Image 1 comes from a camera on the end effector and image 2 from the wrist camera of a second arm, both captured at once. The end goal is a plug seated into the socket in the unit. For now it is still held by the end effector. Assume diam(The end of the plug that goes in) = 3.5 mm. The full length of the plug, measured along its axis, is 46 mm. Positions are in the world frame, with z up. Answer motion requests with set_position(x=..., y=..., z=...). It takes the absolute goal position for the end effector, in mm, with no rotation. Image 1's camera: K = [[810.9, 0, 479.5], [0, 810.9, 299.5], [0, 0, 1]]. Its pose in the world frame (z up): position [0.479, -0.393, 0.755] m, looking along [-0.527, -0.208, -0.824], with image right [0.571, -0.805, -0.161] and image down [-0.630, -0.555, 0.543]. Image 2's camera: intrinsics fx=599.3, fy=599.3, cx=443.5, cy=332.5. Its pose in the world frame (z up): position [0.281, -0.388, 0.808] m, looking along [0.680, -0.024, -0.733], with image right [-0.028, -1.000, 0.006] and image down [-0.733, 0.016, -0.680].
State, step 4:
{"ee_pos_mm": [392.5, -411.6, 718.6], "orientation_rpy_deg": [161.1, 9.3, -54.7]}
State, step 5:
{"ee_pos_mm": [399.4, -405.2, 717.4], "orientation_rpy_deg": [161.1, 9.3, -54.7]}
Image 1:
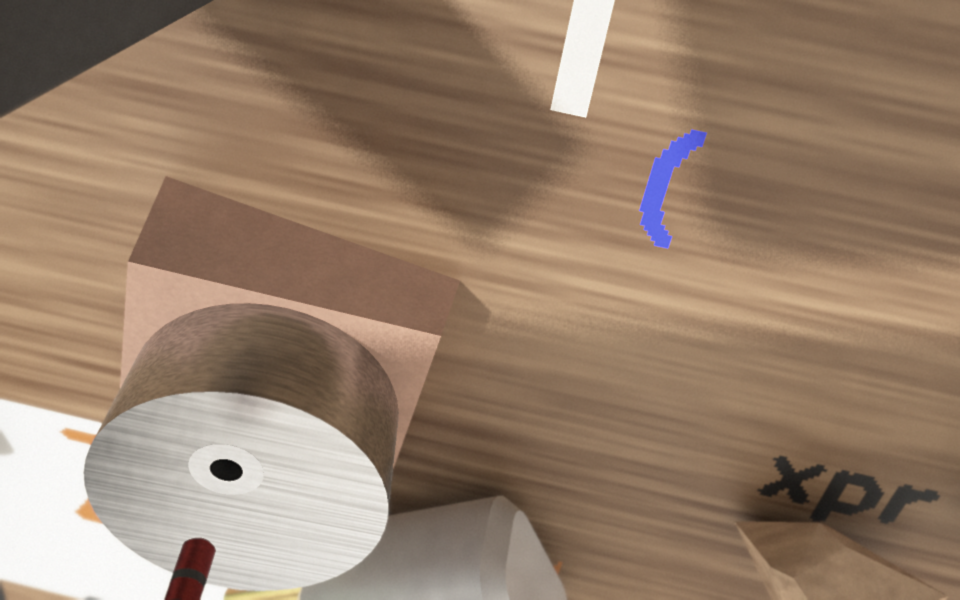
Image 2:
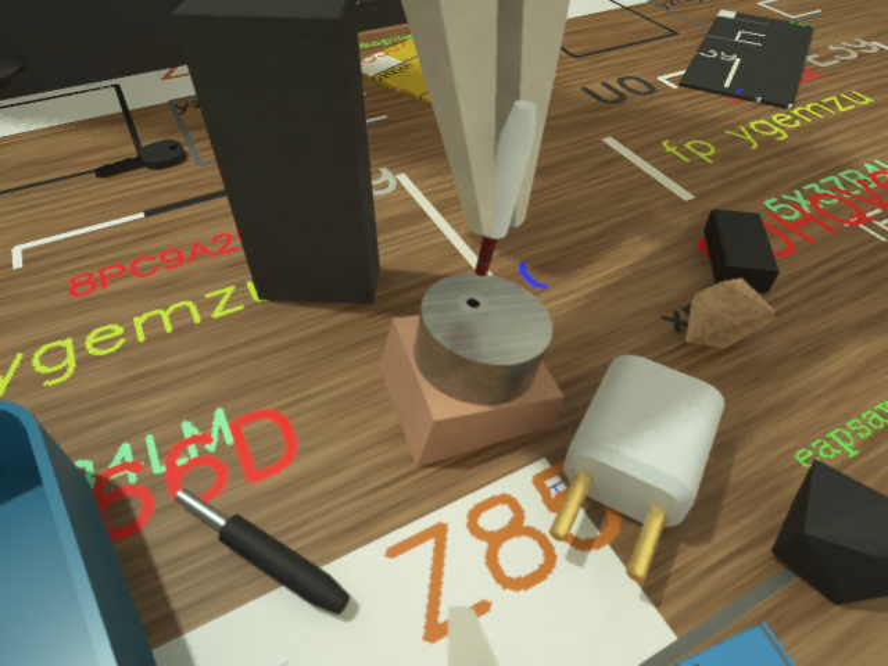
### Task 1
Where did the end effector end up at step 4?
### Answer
[392.5, -411.6, 718.6]
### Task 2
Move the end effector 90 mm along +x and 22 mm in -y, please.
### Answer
set_position(x=489.4, y=-427.2, z=717.4)
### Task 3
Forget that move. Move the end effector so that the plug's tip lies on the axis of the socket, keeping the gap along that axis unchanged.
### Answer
set_position(x=399.5, y=-405.3, z=717.4)
